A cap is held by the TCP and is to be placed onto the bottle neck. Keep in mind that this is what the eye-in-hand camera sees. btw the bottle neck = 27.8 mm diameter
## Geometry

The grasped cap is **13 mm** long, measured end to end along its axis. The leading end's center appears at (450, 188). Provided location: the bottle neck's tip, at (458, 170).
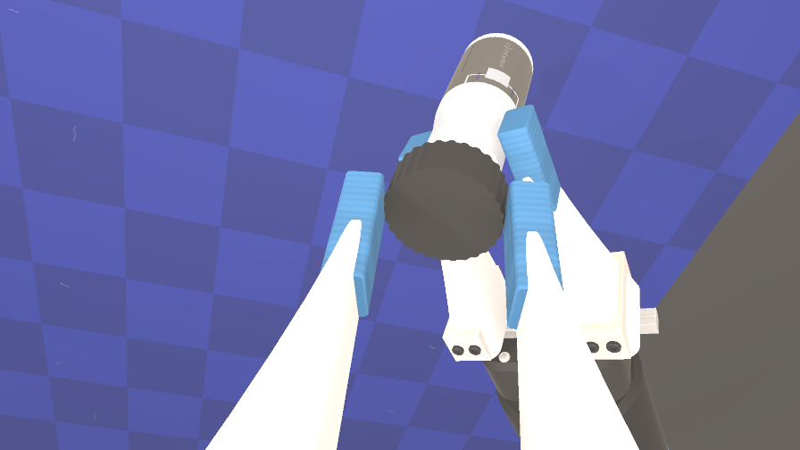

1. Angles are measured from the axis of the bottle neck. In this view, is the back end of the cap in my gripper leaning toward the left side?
No
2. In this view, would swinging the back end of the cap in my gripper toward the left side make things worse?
No
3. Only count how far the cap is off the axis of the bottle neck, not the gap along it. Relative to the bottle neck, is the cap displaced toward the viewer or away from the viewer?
Toward the viewer
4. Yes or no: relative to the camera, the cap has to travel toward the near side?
No
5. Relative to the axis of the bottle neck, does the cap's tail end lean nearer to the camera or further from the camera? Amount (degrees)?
2° nearer
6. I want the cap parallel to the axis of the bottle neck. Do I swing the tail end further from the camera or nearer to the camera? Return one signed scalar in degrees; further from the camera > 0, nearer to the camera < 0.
2
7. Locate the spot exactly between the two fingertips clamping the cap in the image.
(445, 198)
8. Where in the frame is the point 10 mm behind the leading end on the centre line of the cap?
(443, 211)
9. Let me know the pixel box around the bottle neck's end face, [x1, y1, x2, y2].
[421, 137, 498, 200]
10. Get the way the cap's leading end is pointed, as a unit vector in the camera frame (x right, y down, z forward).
[0.24, -0.66, 0.71]
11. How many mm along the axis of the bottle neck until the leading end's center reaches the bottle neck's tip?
24.6 mm
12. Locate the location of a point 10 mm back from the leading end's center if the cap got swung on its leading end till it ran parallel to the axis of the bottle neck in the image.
(441, 211)
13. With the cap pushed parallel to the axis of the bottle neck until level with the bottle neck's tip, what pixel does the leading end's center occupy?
(467, 141)
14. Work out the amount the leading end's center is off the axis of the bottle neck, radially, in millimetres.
12.6
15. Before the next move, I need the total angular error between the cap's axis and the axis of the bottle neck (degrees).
4
